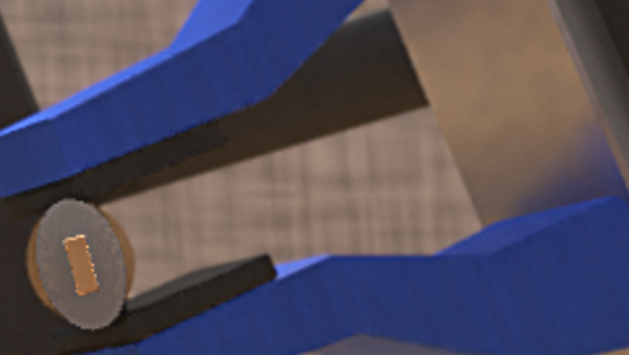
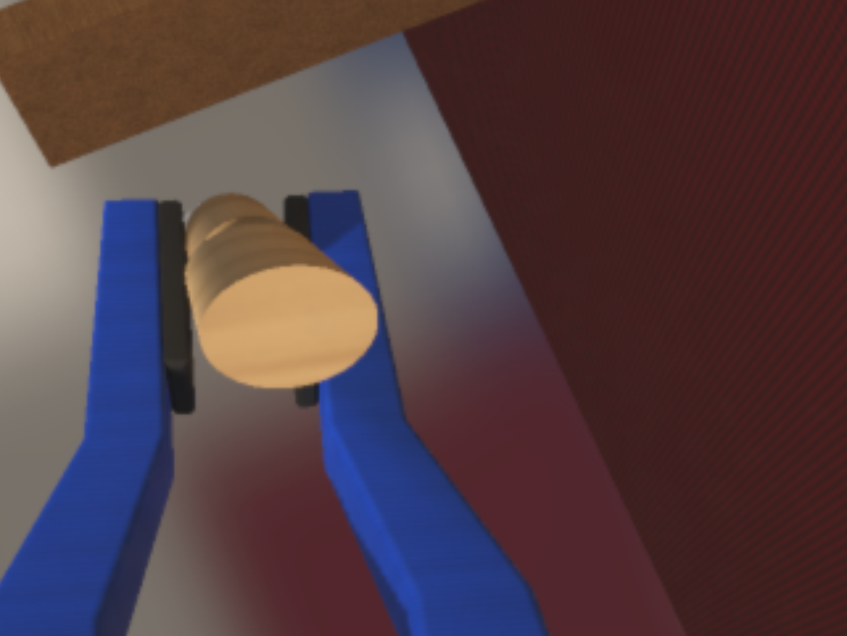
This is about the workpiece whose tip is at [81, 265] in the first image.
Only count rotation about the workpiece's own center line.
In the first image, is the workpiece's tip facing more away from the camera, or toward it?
toward
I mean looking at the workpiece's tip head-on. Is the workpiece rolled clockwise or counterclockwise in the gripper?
clockwise
